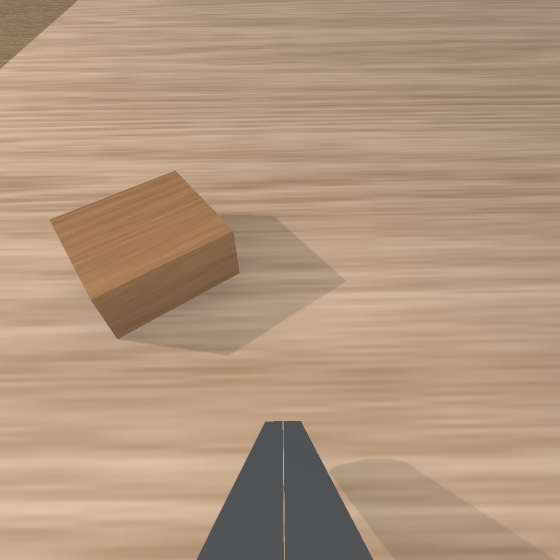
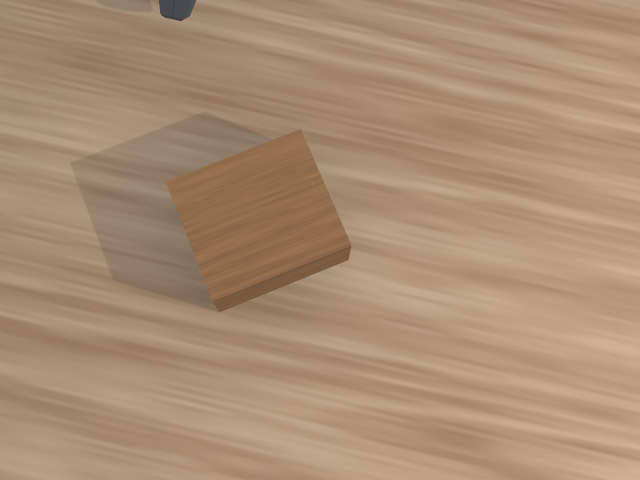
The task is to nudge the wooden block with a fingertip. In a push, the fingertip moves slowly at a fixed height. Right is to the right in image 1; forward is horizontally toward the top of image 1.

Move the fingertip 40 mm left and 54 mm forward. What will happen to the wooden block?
It slides along with almost no turn.

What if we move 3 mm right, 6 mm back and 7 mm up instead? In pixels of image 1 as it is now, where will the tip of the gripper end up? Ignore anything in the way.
(297, 452)

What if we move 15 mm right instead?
(342, 432)

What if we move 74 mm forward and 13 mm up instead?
(281, 199)
